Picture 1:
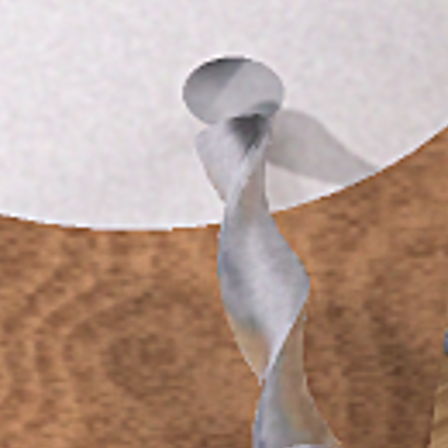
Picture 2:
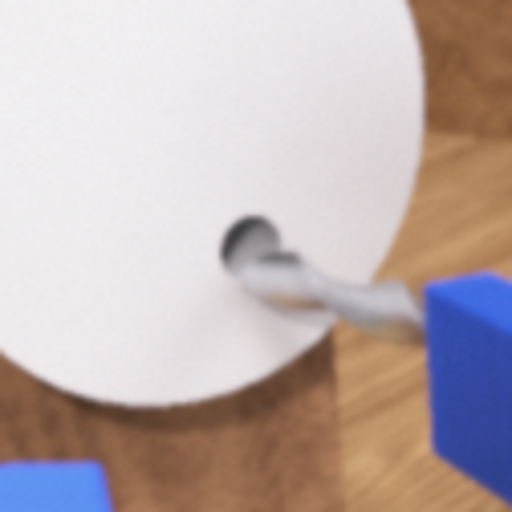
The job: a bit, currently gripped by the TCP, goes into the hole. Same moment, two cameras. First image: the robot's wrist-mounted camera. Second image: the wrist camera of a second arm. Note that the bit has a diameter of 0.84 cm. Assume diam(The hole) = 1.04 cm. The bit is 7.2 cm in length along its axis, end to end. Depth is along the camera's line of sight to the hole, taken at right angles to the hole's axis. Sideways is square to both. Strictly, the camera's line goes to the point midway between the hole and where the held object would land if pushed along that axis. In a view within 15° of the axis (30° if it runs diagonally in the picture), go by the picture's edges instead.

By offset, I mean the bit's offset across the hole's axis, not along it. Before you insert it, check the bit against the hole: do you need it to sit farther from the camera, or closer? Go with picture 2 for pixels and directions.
Closer

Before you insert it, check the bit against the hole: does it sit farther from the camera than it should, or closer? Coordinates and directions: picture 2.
Farther

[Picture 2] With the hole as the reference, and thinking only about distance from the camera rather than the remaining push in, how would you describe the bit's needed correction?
Closer to the camera

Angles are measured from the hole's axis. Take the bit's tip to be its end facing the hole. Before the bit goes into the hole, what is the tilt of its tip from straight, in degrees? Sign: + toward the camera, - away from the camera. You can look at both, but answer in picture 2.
+7.2°

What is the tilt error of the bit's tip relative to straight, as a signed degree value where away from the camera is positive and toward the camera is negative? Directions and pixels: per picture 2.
-7.2°

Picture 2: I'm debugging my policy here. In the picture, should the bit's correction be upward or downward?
Upward

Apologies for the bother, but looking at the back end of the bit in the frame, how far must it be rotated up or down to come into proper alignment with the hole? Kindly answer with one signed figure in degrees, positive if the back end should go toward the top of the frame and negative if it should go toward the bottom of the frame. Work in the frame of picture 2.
-4.8°
